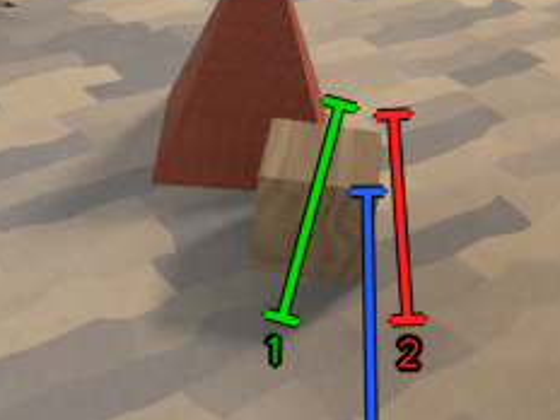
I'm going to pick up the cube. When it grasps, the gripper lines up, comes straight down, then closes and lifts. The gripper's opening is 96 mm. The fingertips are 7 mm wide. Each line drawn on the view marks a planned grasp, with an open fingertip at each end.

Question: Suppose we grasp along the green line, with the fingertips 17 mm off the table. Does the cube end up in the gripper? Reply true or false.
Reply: true
